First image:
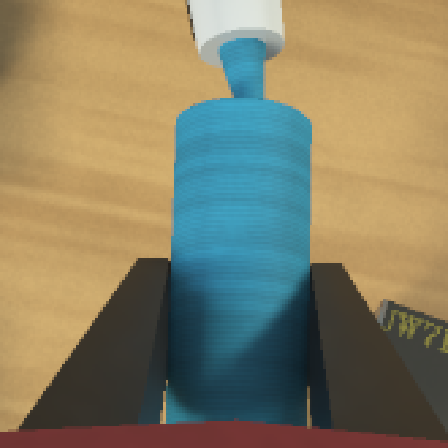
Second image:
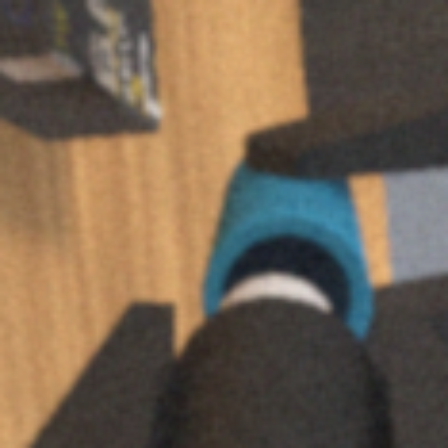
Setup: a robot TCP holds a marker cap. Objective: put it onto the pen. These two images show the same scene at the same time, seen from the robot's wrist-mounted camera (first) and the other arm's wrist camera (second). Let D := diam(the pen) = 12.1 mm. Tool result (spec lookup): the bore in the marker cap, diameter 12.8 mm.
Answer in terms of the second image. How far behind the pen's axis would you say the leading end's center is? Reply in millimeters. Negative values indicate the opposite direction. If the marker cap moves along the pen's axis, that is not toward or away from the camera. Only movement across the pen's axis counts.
1.1
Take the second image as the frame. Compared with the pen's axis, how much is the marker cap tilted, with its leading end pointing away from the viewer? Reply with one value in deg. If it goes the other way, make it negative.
-9
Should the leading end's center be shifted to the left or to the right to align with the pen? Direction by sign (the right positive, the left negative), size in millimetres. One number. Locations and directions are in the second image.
-1.0
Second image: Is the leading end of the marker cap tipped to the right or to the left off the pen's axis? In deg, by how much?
0°
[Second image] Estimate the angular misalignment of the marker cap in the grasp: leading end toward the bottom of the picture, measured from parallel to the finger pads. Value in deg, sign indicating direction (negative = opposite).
0
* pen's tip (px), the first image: (249, 103)
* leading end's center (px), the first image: (243, 124)
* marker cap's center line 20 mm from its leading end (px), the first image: (239, 283)
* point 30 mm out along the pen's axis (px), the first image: (282, 339)
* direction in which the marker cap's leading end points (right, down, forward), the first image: [0.02, -0.99, 0.15]
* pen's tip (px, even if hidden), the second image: (275, 300)
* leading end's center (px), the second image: (286, 298)
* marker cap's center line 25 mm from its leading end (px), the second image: (287, 244)
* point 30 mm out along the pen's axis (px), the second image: (278, 194)
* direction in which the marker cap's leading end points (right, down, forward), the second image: [-0.01, 0.33, -0.95]
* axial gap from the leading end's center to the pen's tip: 3.0 mm
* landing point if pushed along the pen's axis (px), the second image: (286, 311)
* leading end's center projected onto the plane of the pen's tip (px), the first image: (240, 100)
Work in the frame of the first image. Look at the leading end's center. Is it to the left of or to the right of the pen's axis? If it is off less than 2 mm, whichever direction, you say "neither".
neither
